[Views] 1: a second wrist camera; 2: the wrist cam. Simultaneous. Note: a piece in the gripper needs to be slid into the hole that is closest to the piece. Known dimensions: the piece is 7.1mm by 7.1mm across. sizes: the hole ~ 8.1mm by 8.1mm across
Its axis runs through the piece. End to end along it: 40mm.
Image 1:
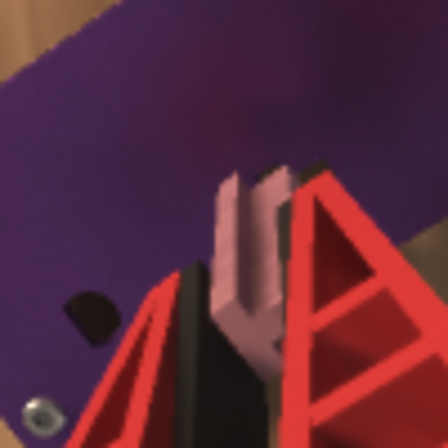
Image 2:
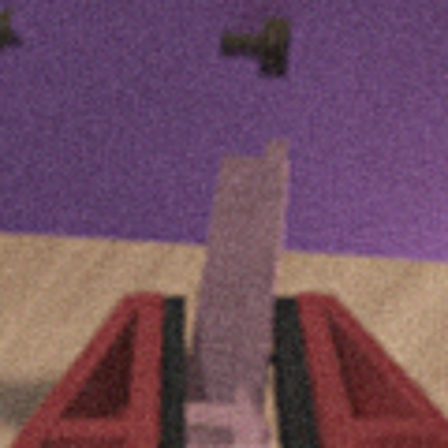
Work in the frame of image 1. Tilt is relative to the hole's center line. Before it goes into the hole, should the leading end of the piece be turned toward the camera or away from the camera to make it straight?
toward
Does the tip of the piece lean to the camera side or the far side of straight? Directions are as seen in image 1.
It leans to the far side, by 2°.
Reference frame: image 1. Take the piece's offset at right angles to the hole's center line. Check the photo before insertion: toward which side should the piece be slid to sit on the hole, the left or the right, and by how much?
The right, 4.0 mm
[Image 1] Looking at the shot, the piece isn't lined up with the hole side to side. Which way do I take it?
Right
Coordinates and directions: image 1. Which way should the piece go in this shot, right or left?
It should go right.
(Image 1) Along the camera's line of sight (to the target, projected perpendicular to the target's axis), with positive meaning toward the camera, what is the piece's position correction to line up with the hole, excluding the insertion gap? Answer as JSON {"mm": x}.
{"mm": -4.3}
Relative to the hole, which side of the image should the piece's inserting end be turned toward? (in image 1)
Right
